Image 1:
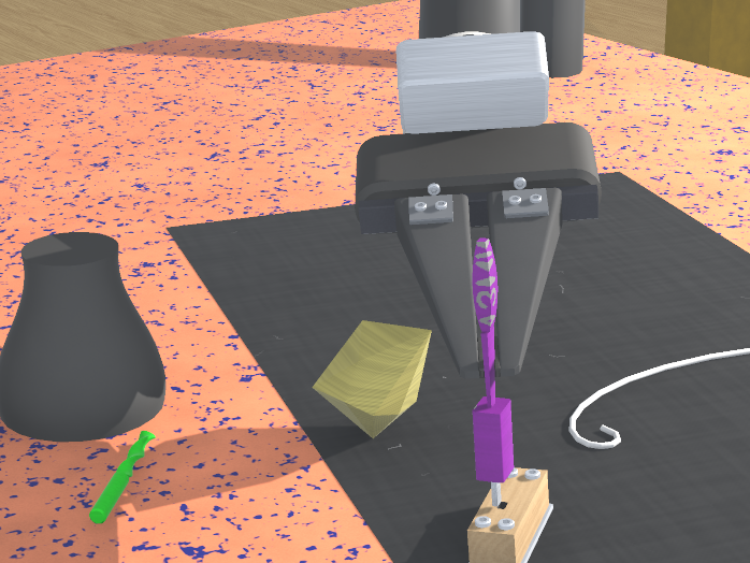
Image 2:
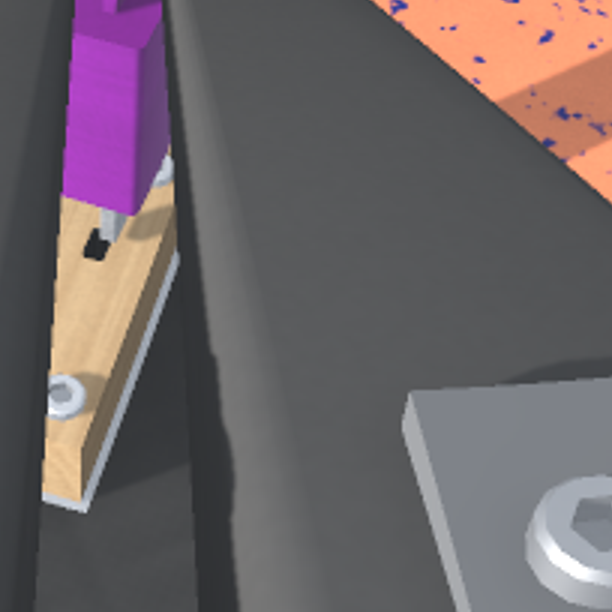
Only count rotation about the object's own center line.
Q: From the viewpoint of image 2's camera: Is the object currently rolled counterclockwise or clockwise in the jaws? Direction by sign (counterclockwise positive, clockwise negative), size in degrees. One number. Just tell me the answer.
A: -20
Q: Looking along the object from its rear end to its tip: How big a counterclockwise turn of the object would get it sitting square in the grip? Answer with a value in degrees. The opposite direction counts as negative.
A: 20
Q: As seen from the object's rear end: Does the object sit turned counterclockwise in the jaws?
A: no
